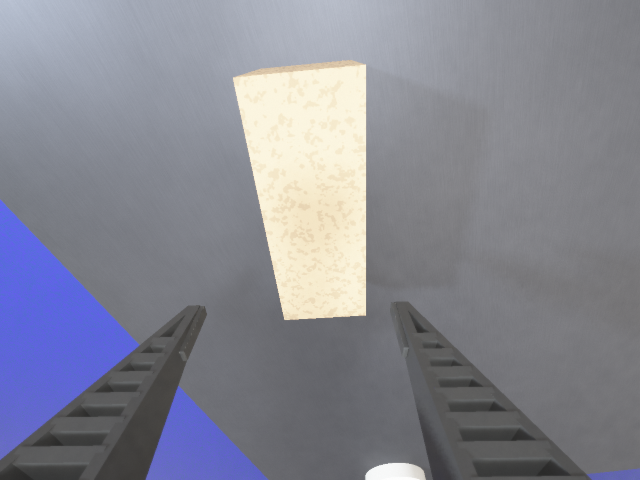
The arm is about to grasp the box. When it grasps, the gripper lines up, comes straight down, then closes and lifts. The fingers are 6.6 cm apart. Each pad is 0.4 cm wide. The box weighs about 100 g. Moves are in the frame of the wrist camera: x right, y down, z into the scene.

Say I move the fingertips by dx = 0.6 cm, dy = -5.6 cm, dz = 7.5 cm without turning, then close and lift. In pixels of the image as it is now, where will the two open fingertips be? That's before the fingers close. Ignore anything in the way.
[262, 189] and [370, 186]

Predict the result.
It's held firmly, and lifts cleanly.
